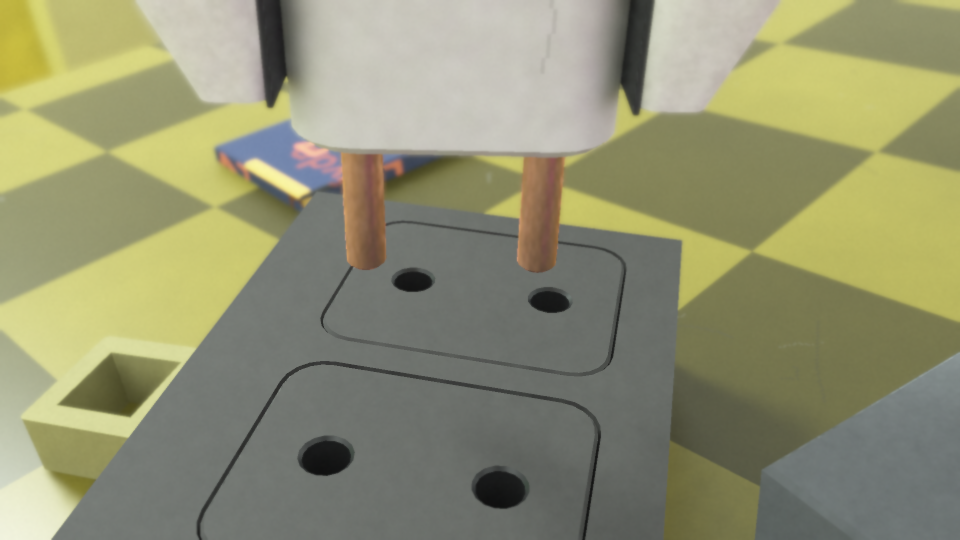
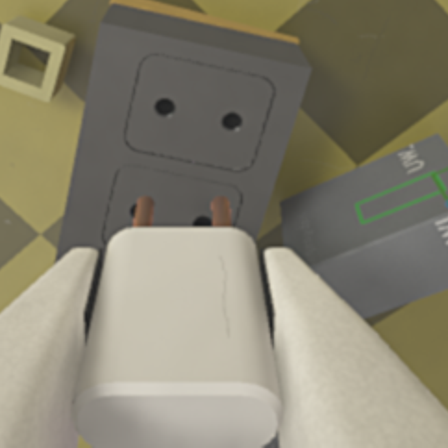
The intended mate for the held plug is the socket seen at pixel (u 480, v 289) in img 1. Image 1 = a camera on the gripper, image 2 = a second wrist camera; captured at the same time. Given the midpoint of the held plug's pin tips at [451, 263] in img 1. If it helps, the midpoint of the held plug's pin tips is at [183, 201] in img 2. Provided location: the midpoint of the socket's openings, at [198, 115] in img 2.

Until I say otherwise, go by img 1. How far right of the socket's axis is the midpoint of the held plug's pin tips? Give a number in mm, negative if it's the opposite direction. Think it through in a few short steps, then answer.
Tip at [451, 263], socket at [480, 289]
Gap along the axis ≈ 14.9 mm
Pushed straight in, it lands at [450, 366]
Its miss has a component of 28.6 px left
Scale that way ≈ 7.8 px/mm
Offset = 28.6 / 7.8 = 3.7 mm
Answer: -3.7
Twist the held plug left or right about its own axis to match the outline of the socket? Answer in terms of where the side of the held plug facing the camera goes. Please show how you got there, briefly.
Across its tip, its midline runs from [347, 261] to [554, 264]
Matched to the socket, that would run from [352, 249] to [554, 277]
So it's rolled about 13° right
Answer: left
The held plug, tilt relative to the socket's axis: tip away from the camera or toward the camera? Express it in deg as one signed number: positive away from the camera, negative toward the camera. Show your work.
Tip at [451, 263]
20 mm back along its center line: [454, 95]
If it were straight, that would be at [454, 95]
The difference has a component of 0.0 px away from the camera
At about 3.95 px/mm, that's 0.0 / 3.95 = 0.0 mm
Its tail end leans asin(0.0 / 20) = 0° that way
Answer: 0
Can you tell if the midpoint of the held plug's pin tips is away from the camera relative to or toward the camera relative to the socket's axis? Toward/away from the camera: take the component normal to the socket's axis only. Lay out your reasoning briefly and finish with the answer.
Img 1: tip at [451, 263], socket at [480, 289]
Img 2: tip at [183, 201], socket at [198, 115]
Let g be the gap along the axis, d the offset away from img 1's camera, and s the offset to the right in img 1
s ≈ -3.7 mm
In img 1 it looks 2.8 mm out along the axis: 0.82 g + 0.57 d + 0.01 s = 2.8
In img 2 it looks 21.4 mm out along the axis: 0.48 g - 0.88 d + 0.04 s = 21.4
Solving: g = 14.9 mm, d = -16.4 mm
Answer: toward
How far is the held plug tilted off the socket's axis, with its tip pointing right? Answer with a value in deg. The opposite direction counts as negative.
0
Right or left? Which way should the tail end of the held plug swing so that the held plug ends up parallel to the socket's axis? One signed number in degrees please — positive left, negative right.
0
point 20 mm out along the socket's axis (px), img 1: [485, 156]
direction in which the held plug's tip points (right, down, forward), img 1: [-0.03, 0.83, 0.55]
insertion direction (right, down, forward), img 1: [-0.03, 0.83, 0.55]
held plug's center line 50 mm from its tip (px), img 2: [177, 415]
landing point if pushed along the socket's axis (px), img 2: [184, 167]
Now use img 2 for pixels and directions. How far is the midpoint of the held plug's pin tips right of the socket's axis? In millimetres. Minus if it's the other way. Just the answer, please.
-3.9
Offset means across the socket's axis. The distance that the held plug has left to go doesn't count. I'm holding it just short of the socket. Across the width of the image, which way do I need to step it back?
To the right.
